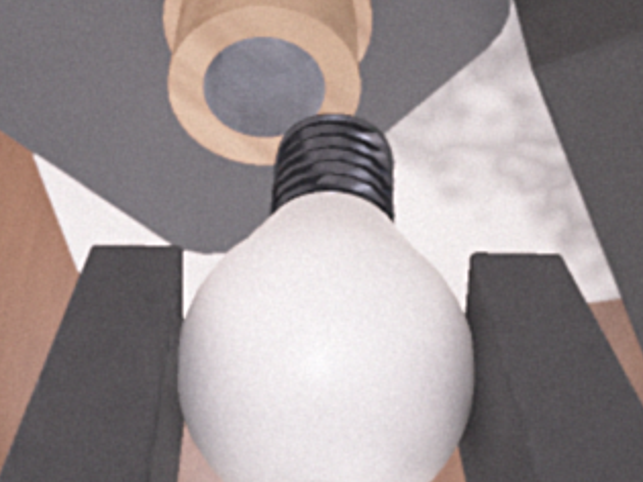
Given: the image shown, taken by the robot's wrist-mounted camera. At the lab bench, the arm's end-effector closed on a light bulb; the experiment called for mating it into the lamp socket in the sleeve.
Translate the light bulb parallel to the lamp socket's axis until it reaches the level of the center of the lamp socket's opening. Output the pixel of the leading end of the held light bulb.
(333, 113)

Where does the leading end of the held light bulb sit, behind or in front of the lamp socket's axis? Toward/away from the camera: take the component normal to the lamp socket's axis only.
Behind

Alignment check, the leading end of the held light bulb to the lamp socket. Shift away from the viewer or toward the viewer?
Toward

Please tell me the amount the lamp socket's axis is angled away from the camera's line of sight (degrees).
35

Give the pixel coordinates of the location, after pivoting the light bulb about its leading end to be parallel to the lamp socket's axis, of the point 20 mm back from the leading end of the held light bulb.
(338, 276)

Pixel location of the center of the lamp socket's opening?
(264, 88)

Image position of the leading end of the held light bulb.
(334, 156)

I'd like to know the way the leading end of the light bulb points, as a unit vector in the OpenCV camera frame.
[0.07, -0.59, 0.80]

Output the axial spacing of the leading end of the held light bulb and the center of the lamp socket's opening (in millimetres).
8.6

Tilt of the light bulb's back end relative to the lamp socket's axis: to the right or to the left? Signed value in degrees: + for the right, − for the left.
-3

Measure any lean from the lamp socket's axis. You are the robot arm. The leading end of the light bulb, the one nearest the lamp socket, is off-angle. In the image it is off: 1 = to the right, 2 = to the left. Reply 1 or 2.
1

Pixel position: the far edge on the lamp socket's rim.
(264, 137)

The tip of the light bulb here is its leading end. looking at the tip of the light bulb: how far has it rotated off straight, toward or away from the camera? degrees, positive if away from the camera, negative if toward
-3°

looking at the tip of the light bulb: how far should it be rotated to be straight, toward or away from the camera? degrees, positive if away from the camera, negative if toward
+3°

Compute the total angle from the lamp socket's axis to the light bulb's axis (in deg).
4
